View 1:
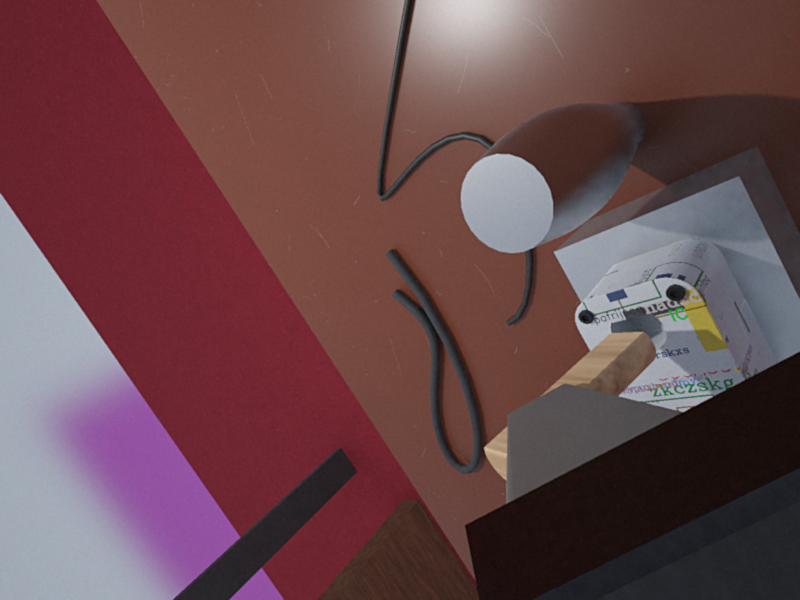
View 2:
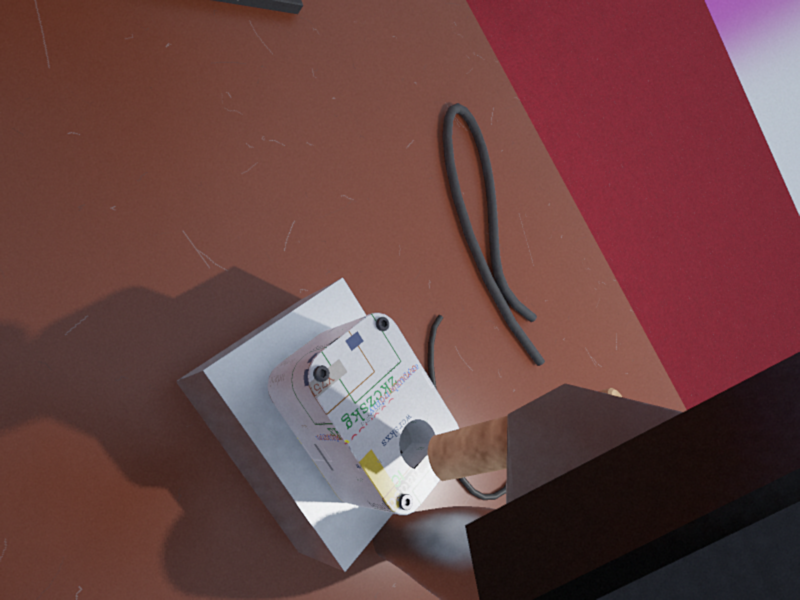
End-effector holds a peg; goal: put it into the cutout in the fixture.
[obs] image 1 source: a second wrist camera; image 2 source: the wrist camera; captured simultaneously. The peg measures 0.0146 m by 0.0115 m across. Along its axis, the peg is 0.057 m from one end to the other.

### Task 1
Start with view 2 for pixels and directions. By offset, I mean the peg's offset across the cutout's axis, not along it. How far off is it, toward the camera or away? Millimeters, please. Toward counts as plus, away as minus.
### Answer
+1 mm
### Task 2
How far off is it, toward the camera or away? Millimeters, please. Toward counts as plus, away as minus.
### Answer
+1 mm
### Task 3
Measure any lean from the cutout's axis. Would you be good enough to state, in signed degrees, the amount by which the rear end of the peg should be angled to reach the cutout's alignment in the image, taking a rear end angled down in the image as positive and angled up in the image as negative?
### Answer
+12°
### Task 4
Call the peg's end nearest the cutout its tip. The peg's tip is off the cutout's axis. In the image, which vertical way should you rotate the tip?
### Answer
Up
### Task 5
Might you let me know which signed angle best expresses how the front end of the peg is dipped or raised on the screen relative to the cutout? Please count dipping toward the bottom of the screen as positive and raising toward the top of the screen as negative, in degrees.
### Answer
+12°
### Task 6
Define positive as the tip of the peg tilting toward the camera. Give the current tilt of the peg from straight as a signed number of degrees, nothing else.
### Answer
13
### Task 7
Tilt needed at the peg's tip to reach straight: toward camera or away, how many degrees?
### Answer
Away, 13°
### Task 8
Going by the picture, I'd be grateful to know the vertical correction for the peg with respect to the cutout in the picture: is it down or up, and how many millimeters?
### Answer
Up, 4 mm
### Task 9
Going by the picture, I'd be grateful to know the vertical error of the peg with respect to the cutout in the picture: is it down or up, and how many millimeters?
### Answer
Down, 4 mm
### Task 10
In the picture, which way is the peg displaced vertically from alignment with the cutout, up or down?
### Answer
Down
